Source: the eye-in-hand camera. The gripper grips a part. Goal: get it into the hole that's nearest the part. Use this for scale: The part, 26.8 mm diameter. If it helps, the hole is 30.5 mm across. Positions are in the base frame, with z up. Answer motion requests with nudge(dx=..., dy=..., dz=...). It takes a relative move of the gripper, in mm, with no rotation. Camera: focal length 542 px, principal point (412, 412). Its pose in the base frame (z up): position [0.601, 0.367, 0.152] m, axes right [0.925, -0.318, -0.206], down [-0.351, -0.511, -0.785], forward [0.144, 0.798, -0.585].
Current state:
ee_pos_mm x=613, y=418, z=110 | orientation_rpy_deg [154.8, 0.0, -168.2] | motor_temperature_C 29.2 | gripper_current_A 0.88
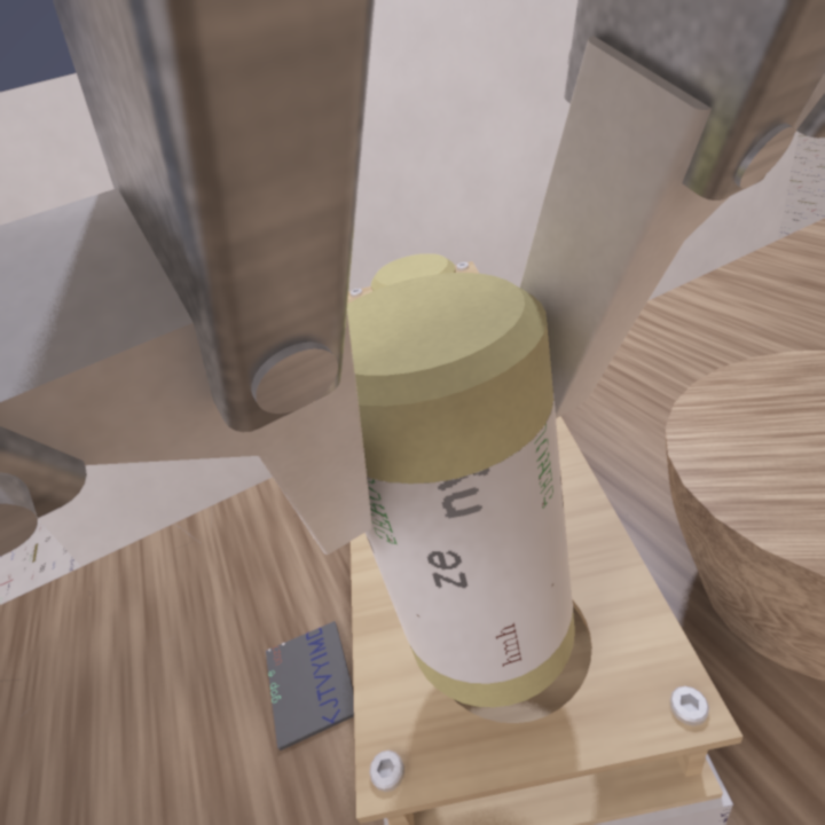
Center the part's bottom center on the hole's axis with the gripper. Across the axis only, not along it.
nudge(dx=4, dy=5, dz=0)
